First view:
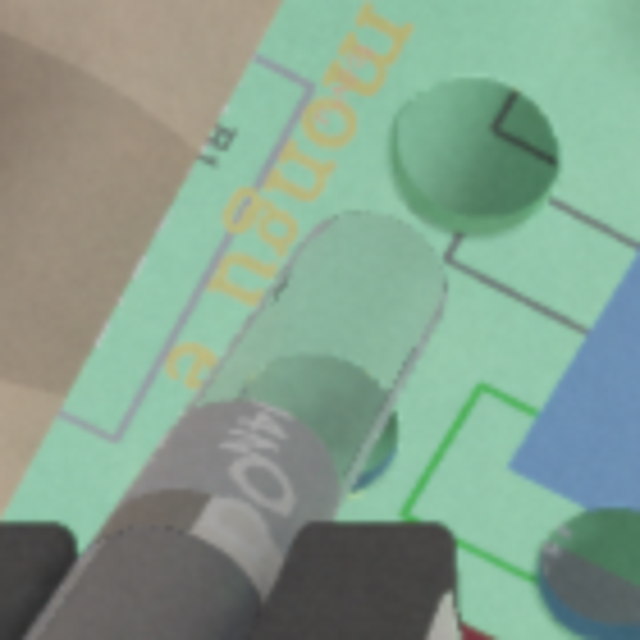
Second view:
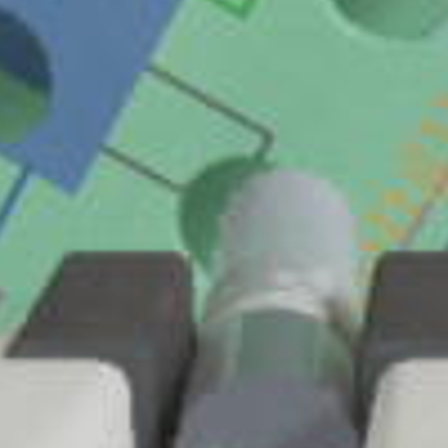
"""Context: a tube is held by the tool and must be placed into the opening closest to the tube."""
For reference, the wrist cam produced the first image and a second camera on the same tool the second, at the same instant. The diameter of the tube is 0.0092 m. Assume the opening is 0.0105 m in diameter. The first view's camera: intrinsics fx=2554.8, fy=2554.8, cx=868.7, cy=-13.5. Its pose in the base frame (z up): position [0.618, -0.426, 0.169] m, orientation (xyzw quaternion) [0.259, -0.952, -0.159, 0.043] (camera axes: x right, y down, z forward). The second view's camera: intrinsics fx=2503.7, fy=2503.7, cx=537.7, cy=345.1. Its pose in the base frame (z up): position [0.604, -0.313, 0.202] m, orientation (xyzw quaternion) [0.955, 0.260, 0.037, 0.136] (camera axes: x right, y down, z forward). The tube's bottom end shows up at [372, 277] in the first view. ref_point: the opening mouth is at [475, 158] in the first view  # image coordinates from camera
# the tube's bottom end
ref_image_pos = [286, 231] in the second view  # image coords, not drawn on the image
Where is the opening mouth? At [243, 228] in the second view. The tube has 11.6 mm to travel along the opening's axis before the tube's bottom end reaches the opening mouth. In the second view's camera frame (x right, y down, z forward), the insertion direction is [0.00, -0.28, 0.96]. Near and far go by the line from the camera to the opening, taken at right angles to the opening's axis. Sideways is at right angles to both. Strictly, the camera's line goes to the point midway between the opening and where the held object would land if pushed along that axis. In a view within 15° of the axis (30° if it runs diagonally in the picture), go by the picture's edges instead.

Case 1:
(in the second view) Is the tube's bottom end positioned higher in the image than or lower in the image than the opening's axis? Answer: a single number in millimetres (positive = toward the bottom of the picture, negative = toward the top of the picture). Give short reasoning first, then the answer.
Tip at [286, 231], opening at [243, 228]
Gap along the axis ≈ 11.6 mm
Pushed straight in, it lands at [302, 194]
Its miss has a component of 34.2 px toward the top of the picture
Scale that way ≈ 13.43 px/mm
Offset = 34.2 / 13.43 = 2.5 mm
So: -2.5

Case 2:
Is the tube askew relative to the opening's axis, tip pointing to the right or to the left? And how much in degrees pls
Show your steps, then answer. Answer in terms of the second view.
Tip at [286, 231]
30 mm back along its center line: [276, 359]
If it were straight, that would be at [235, 356]
The difference has a component of 40.5 px to the right
At about 17.67 px/mm, that's 40.5 / 17.67 = 2.3 mm
Its back end leans asin(2.3 / 30) = 4° that way, so its tip points to the left
So: left, 4 deg
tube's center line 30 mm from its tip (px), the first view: [205, 552]
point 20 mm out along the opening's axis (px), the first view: [421, 302]
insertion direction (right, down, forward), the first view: [0.00, -0.33, 0.95]
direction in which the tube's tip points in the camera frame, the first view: [0.08, -0.32, 0.94]
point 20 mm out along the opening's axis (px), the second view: [209, 300]
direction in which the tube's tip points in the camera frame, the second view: [-0.08, -0.28, 0.96]
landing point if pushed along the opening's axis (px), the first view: [407, 196]
